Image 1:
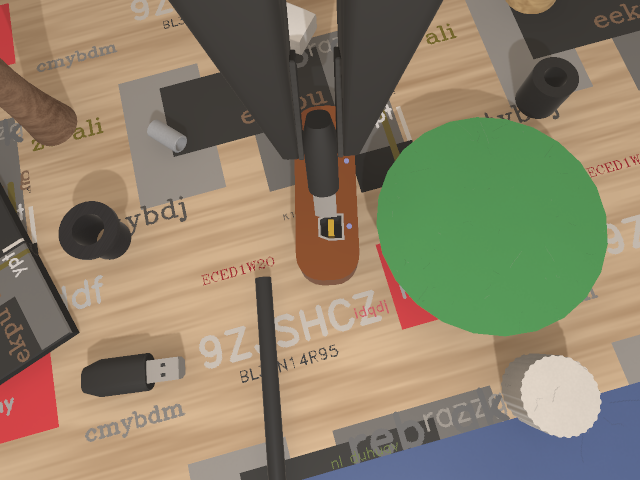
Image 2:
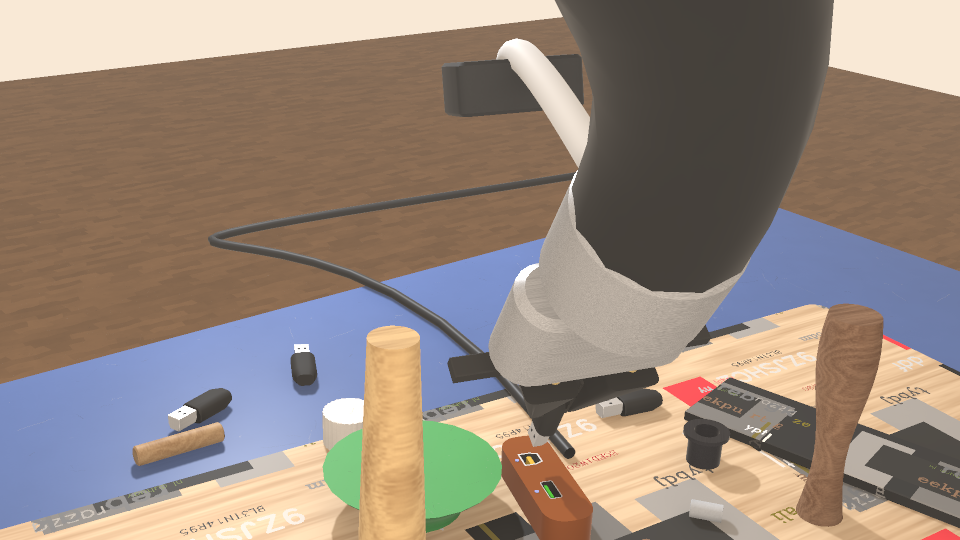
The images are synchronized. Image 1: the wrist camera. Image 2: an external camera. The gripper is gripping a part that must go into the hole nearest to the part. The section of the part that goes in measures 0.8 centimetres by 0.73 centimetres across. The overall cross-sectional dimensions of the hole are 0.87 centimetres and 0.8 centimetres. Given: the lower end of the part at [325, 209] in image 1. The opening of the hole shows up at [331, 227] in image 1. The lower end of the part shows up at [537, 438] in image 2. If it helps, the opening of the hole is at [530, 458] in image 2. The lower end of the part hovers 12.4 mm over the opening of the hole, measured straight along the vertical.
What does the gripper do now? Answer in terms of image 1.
Swing the part's top 27° towards the camera, pivoting on its tip. Move the part 1 mm right and 3 mm towards the camera. Then slide it straight in.
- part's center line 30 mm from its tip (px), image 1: [319, 137]
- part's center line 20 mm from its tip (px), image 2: [547, 414]
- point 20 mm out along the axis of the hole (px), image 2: [533, 421]
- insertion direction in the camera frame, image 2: [-0.04, 0.92, 0.39]
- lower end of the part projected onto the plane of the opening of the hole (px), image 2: [536, 461]
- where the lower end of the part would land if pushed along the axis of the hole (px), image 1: [326, 219]
